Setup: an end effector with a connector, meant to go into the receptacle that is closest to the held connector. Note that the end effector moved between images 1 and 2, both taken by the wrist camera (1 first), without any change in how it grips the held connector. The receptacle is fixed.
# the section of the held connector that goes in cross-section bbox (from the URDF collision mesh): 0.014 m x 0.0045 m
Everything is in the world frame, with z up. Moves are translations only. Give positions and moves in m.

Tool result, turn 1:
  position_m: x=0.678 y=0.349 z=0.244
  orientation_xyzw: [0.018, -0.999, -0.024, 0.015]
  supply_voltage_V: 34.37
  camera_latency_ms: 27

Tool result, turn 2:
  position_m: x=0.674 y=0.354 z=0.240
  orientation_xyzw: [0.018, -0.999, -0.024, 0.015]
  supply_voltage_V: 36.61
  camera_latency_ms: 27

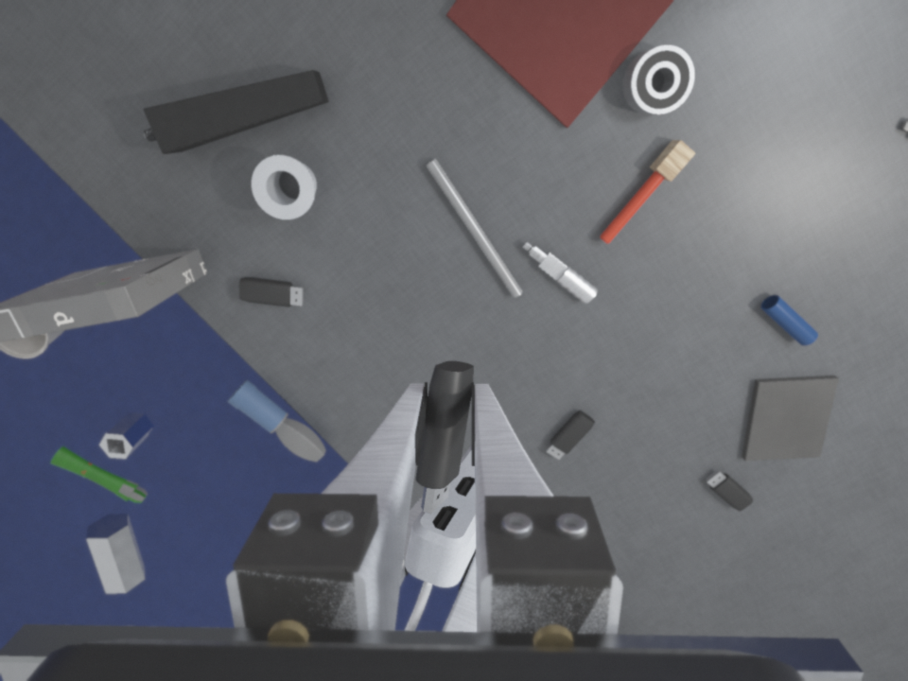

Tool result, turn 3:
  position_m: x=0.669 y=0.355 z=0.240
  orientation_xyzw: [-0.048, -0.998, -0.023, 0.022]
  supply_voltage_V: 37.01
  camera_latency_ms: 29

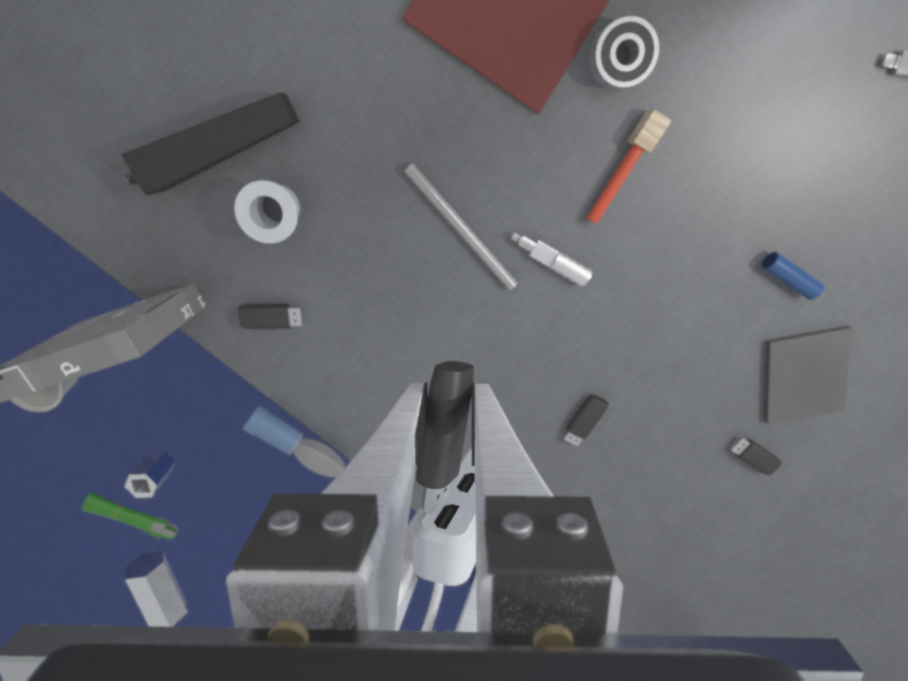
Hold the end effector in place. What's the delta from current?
x=0.000 y=0.000 z=0.000
